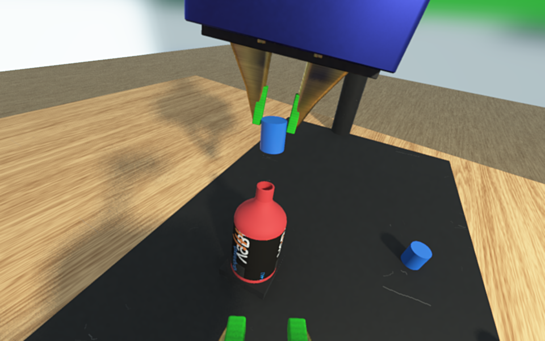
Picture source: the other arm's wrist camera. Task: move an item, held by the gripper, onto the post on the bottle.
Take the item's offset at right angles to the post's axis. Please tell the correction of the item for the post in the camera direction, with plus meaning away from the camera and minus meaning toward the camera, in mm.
-13 mm

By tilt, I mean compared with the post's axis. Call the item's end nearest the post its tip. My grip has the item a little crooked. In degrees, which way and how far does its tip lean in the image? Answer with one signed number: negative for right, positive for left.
-4°

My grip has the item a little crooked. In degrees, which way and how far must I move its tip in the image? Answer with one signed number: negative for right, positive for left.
4°

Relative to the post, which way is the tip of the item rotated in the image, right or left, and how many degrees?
Right, 4 degrees
